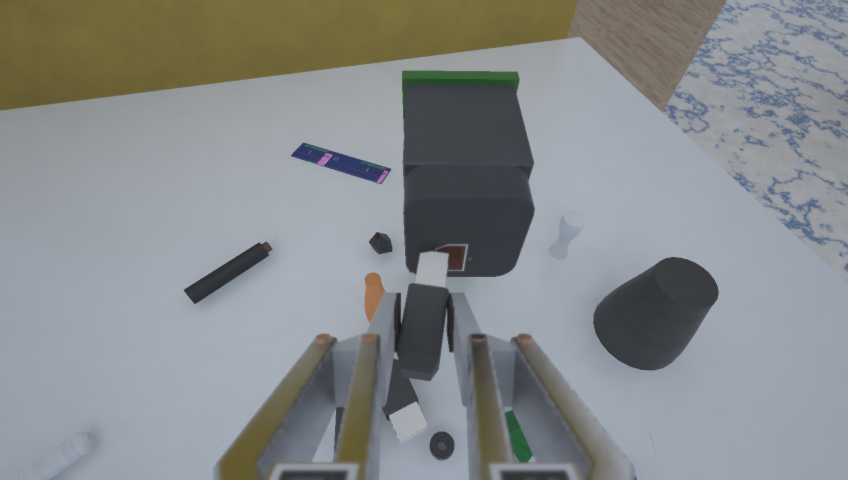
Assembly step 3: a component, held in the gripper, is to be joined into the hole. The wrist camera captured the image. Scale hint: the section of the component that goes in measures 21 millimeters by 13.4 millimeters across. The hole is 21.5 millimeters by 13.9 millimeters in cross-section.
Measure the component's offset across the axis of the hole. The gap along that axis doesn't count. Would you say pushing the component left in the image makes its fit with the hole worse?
Yes

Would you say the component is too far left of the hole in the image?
Yes

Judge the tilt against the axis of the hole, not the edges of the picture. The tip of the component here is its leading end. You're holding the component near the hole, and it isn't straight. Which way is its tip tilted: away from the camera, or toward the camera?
toward

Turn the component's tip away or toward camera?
away

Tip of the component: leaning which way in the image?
Right

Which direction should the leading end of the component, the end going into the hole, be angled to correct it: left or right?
left
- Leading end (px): [434, 261]
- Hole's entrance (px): [450, 258]
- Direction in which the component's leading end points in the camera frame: [0.15, -0.85, 0.50]
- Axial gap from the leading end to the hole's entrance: 2.0 mm
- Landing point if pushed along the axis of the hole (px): [434, 258]
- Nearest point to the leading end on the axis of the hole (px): [450, 261]
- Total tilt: 11.1°
